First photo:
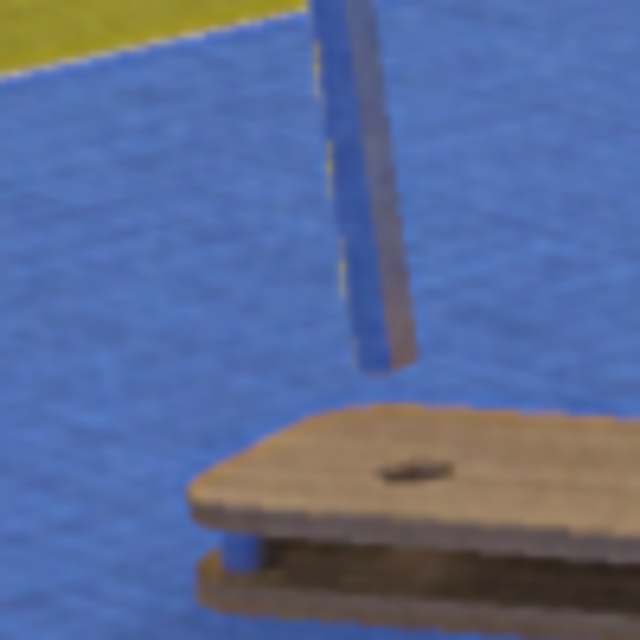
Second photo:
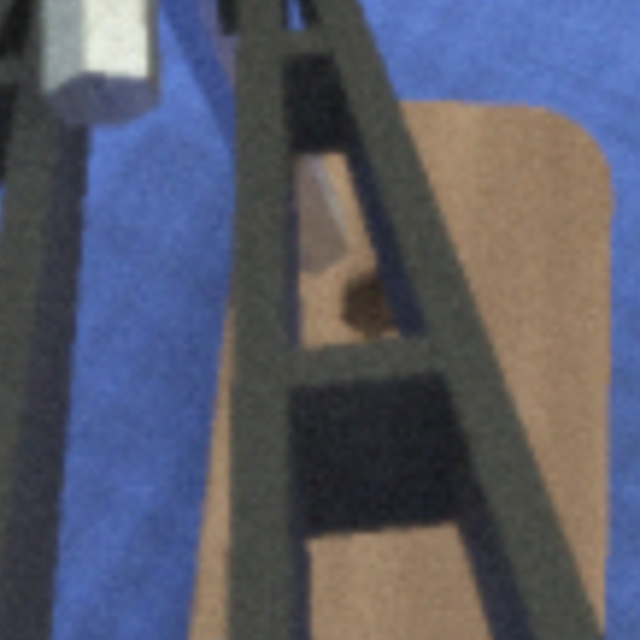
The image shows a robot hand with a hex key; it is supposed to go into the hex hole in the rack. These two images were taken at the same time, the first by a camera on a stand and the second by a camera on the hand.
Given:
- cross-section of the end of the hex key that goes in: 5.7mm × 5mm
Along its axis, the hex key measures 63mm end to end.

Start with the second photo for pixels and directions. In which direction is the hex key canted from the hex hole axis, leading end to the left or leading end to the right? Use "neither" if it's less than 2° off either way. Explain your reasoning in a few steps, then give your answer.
Leading end at (315, 243)
30 mm back along its center line: (225, 37)
If it were straight, that would be at (276, 29)
The difference has a component of 52.2 px to the left
At about 15.96 px/mm, that's 52.2 / 15.96 = 3.3 mm
Its tail end leans asin(3.3 / 30) = 6° that way, so its leading end points to the right
Answer: Right

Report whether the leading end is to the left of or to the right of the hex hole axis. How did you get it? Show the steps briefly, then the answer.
Leading end at (315, 243), hex hole at (374, 299)
Gap along the axis ≈ 10.1 mm
Pushed straight in, it lands at (325, 301)
Its miss has a component of 49.1 px to the left
Scale that way ≈ 13.01 px/mm
Offset = 49.1 / 13.01 = 3.8 mm
Answer: Left

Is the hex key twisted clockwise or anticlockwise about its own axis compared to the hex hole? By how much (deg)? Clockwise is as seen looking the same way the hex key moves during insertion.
9° anticlockwise

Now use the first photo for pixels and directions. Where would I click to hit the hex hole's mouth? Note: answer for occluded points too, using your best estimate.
(415, 471)

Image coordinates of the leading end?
(386, 362)

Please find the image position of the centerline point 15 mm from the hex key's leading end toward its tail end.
(363, 186)

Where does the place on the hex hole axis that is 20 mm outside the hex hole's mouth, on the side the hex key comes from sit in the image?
(395, 229)

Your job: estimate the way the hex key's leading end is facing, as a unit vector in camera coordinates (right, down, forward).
[0.08, 0.94, 0.34]

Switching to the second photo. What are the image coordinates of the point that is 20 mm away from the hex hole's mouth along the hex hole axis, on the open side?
(358, 176)

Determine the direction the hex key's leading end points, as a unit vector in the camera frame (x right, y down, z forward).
[0.16, 0.54, 0.82]

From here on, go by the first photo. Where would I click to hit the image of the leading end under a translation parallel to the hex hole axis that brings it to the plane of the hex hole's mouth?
(396, 484)
